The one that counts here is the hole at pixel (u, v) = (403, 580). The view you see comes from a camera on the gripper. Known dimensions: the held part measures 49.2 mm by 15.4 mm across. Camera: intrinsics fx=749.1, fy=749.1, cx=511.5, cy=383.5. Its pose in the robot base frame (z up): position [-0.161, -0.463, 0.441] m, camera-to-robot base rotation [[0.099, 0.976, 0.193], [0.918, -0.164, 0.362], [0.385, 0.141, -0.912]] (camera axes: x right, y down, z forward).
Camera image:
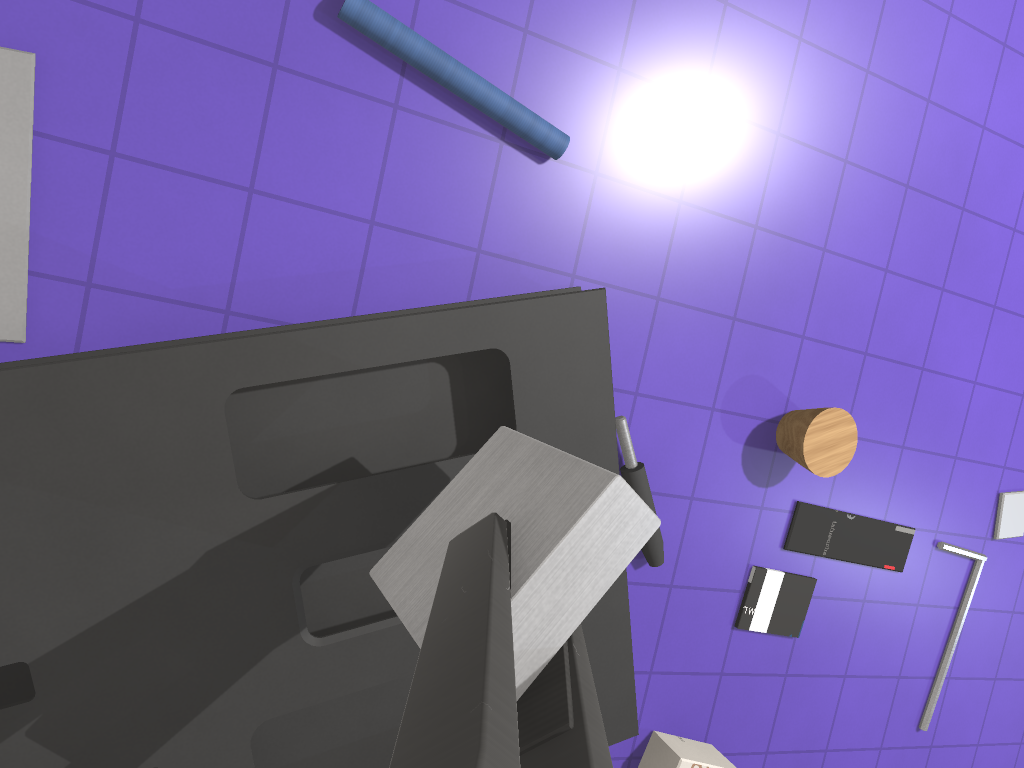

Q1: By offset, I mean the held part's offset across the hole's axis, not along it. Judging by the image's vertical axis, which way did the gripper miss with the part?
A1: Up
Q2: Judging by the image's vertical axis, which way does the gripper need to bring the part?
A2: Down
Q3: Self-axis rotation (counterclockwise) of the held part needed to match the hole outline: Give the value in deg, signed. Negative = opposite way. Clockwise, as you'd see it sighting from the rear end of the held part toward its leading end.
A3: -37
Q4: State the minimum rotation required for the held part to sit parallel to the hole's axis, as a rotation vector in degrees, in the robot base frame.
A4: [2, 1, 0]
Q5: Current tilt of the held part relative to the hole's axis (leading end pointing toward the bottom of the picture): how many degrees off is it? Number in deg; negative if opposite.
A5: 1
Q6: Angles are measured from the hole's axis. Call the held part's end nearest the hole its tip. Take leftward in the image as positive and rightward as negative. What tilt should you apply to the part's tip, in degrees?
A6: -2°
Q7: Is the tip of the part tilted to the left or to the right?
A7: The tip is tilted to the left.
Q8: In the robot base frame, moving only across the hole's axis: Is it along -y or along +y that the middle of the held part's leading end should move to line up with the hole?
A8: -y
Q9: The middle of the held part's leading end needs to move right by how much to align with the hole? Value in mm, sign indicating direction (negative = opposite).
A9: -9
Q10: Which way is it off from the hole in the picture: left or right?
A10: Right
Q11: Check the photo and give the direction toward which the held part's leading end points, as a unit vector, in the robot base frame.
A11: [0.01, -0.03, -1.00]
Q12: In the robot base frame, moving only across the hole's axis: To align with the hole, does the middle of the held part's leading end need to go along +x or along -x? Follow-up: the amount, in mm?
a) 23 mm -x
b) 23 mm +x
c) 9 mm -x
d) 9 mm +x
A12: b
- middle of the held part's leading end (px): (457, 515)
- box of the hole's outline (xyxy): [297, 522, 498, 642]
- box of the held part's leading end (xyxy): [367, 423, 539, 609]
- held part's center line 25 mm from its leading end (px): (496, 547)
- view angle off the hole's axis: 27 degrees
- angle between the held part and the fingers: 32 degrees
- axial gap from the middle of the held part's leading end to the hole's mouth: 21 mm
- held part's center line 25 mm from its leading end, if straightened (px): (493, 549)
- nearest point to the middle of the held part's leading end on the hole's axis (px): (425, 612)
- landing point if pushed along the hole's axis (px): (432, 492)
